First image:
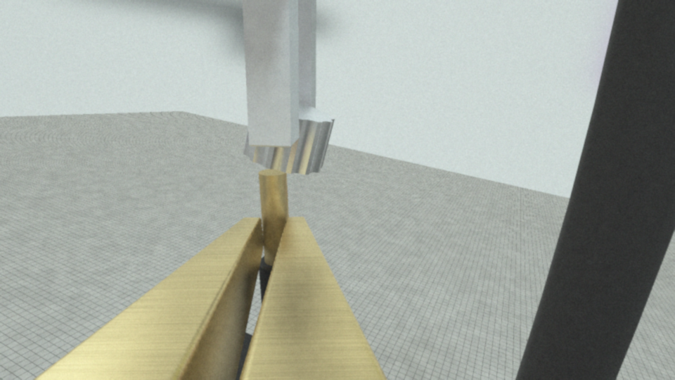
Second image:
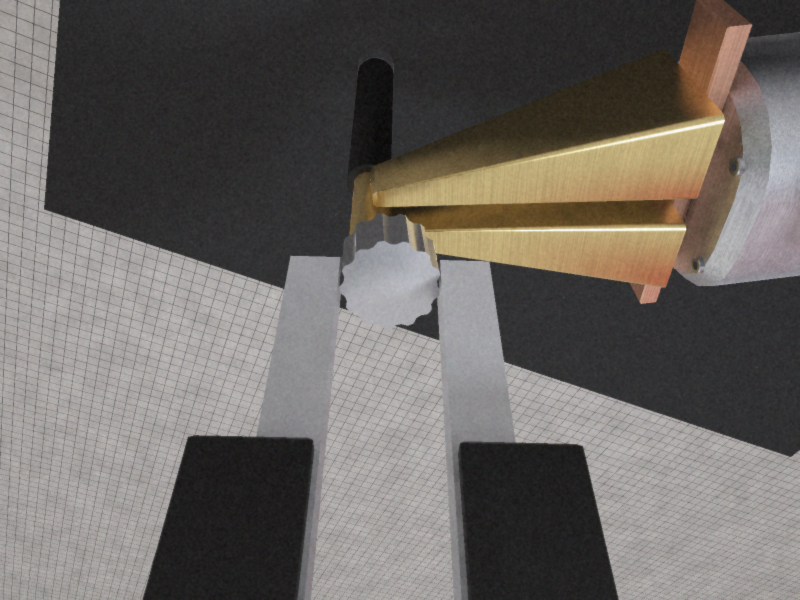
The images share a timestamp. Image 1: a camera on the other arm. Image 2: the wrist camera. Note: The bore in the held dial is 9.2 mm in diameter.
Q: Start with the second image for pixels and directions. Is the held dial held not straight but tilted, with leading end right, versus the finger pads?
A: no
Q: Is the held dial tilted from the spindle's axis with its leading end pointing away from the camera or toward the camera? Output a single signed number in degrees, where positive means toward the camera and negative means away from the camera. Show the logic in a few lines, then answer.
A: If it were straight, the held dial would be seen about 43° from end-on
It's seen about 28° from end-on
Its tail end leans 43 - 28 = 15° toward the camera, so its leading end points away from the camera
Answer: -15
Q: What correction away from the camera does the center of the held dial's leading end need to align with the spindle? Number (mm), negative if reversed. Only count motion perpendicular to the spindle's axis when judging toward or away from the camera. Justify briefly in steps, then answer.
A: The second image: leading end at (388,256), spindle at (364,254)
The first image: leading end at (283,158), spindle at (272,172)
Let g be the gap along the axis, d the offset away from the second image's camera, and s the offset to the right in the second image
s ≈ 6.2 mm
In the second image it looks 0.0 mm out along the axis: 0.68 g + 0.73 d - 0.02 s = 0.0
In the first image it looks 3.8 mm out along the axis: 0.97 g + 0.06 d - 0.24 s = 3.8
Solving: g = 5.8 mm, d = -5.2 mm
Answer: 5.2
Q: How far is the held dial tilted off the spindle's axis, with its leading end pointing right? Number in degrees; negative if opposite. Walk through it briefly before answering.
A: Leading end at (388,256)
10 mm back along its center line: (389,275)
If it were straight, that would be at (387,284)
The difference has a component of 1.5 px right
At about 4.12 px/mm, that's 1.5 / 4.12 = 0.4 mm
Its tail end leans asin(0.4 / 10) = 2° that way, so its leading end points left
Answer: -2
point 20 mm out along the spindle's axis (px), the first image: (268,108)
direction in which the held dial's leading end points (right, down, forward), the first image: [-0.25, 0.90, 0.34]
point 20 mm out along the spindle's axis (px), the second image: (360,310)
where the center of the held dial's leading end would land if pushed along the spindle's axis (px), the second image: (388,240)
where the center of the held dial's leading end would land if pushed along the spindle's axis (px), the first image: (284,177)
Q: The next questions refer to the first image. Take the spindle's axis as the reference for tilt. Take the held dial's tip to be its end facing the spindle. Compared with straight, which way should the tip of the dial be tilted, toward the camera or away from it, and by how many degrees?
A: Toward the camera, 6°
